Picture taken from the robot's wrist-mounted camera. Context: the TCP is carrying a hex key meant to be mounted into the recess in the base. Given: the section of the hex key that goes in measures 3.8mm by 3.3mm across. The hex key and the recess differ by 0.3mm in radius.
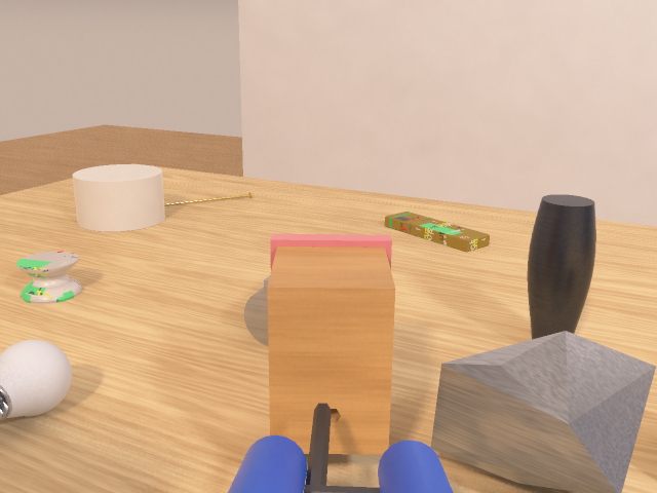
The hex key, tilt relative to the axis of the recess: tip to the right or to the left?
Right
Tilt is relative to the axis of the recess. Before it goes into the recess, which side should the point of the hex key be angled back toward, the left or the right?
It should be angled back toward the left.
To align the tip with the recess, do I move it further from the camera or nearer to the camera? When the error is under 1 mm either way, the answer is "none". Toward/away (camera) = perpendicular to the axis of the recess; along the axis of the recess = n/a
Further
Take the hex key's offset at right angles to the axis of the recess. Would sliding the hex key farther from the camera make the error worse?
No
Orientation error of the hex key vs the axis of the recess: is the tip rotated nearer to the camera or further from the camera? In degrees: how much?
Further, 4°
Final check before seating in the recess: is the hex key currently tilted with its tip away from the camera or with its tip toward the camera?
It is tilted with its tip 4° away from the camera.
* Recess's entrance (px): [331, 415]
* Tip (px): [322, 409]
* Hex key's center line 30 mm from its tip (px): [315, 488]
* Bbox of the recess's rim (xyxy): [323, 408, 340, 422]
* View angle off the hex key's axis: 28°
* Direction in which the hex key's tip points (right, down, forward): [0.04, -0.23, 0.97]
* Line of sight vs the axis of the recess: 32°
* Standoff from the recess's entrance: 13 mm
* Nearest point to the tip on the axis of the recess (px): [331, 447]
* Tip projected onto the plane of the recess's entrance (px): [323, 380]
